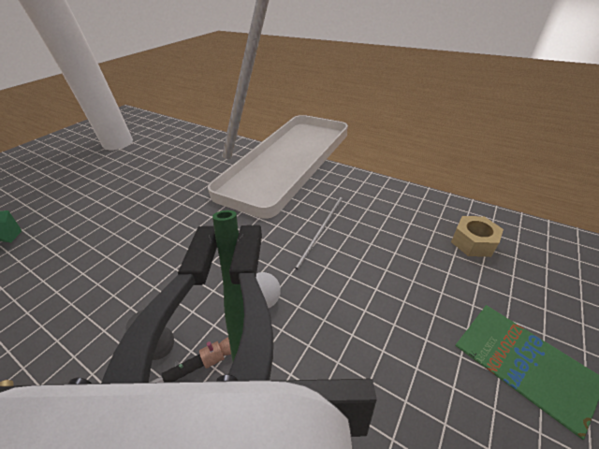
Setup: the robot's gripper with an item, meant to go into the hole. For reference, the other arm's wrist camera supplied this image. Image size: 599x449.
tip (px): (226, 157)
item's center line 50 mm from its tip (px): (256, 28)
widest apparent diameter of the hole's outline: 16 px
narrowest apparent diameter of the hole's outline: 6 px
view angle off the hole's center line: 66°
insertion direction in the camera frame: [0.02, 0.89, 0.45]
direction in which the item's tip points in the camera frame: [-0.33, 0.81, 0.49]
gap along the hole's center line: 25.4 mm
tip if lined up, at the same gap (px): (216, 160)
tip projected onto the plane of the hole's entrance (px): (233, 210)
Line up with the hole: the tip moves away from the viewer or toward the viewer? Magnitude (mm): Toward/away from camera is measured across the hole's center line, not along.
toward, 4.3 mm
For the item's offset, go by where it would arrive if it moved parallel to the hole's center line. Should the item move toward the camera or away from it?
toward
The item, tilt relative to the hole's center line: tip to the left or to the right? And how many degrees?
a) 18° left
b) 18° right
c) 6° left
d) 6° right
a
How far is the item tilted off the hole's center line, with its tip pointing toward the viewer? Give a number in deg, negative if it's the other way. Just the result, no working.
-9
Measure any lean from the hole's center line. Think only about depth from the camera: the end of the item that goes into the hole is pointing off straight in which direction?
Away from the camera
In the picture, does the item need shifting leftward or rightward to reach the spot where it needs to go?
It needs shifting leftward.
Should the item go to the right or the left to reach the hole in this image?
The left
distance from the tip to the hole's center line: 6.2 mm
